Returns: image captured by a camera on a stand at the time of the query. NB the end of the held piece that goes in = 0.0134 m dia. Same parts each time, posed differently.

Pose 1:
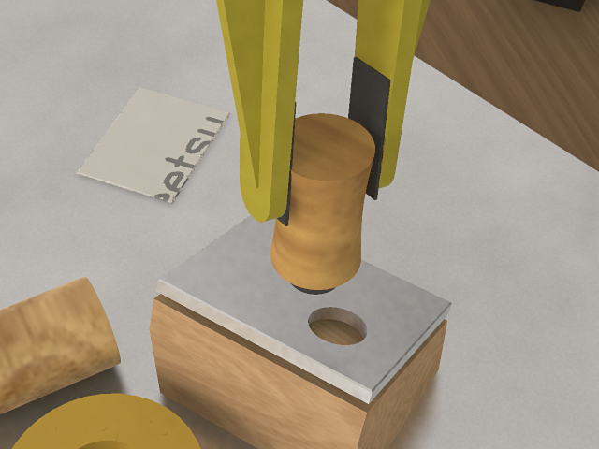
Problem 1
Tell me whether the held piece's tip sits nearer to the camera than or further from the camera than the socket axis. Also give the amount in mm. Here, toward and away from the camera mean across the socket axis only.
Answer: 8.1 mm nearer
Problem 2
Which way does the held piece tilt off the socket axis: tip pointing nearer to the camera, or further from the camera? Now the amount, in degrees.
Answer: 15 degrees further
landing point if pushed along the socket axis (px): [299, 337]
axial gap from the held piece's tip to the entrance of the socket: 18.8 mm

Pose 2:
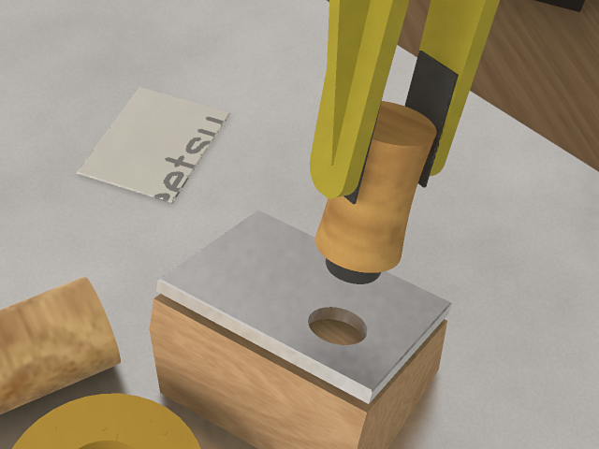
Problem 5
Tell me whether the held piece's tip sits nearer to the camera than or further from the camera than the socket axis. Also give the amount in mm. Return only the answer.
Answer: 0.0 mm
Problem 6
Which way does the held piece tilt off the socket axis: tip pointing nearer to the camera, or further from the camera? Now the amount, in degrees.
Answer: 0 degrees
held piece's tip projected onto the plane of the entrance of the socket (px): [337, 325]
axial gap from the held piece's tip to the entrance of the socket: 17.3 mm
